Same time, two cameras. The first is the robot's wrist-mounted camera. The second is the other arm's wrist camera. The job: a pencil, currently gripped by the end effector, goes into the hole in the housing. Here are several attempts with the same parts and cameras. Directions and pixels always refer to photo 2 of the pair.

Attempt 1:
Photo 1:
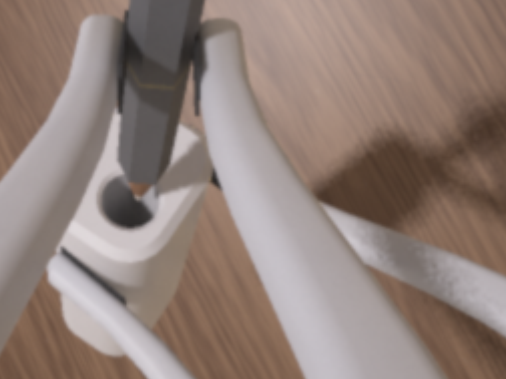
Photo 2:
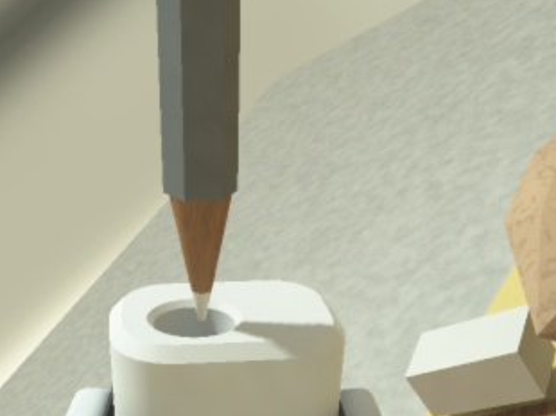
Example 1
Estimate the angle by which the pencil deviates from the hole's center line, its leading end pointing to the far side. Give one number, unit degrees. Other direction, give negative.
1

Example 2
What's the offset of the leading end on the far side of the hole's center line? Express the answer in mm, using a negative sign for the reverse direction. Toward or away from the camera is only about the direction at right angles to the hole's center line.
-1
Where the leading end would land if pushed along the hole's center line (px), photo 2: (201, 320)

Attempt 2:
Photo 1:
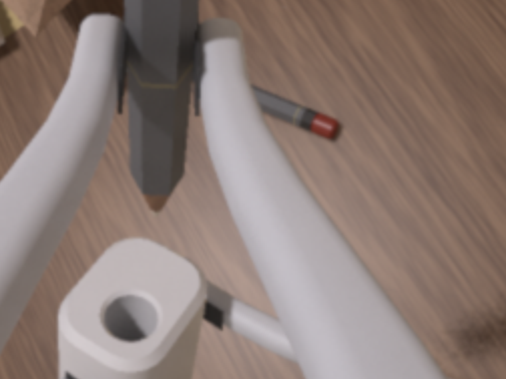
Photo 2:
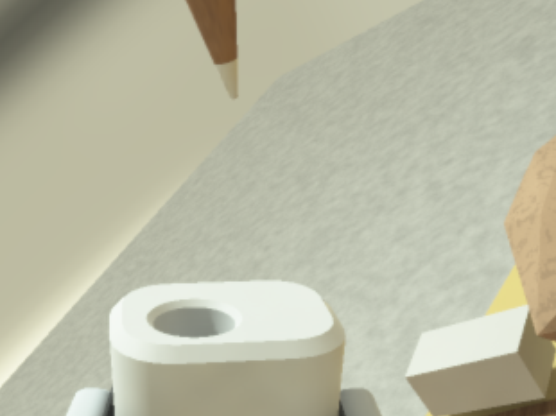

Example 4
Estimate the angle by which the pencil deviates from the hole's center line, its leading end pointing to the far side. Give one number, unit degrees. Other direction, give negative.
8

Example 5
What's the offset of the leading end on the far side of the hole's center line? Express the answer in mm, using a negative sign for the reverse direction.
0
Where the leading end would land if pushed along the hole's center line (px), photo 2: (230, 318)
